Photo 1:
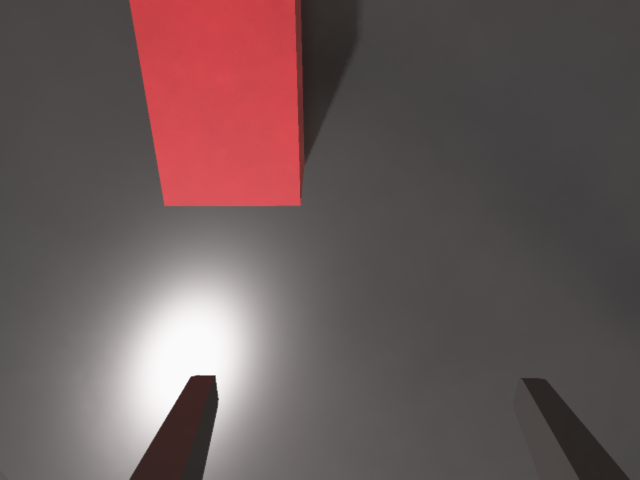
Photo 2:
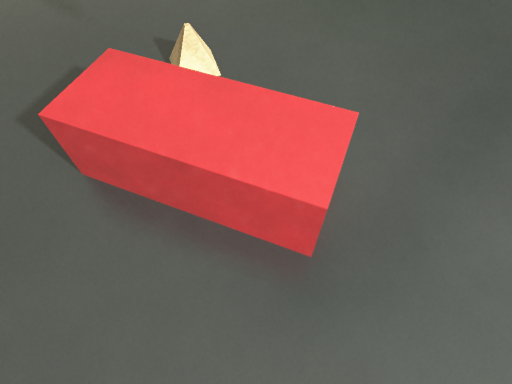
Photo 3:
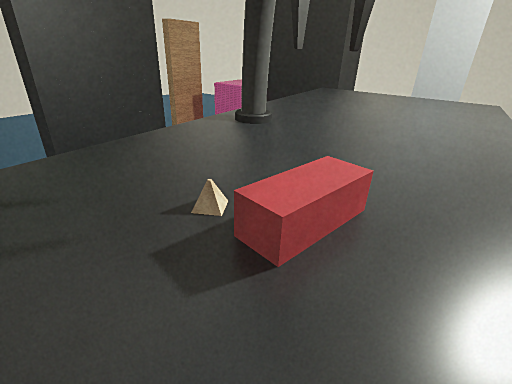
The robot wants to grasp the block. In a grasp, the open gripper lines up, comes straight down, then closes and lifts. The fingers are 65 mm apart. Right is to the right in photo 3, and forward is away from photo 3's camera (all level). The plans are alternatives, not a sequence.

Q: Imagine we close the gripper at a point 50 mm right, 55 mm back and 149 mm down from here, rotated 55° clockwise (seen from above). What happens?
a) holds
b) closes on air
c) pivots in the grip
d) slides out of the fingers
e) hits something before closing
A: d

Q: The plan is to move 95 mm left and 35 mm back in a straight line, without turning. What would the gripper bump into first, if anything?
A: Nothing

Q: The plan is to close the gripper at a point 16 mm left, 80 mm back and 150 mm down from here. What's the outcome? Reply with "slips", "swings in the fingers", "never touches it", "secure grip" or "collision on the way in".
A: secure grip

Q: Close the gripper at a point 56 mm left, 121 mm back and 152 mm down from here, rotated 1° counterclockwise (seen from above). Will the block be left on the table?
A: No.

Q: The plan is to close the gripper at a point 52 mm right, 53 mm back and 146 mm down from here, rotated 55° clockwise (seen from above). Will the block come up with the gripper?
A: No.

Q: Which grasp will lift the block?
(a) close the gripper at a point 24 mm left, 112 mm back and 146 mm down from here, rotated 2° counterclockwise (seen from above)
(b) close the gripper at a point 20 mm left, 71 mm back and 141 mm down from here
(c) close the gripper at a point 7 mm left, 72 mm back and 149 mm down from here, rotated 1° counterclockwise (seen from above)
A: (c)

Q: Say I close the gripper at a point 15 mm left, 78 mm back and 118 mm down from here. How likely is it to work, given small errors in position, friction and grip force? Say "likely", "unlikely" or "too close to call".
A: too close to call

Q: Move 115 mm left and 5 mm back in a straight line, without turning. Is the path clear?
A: Yes
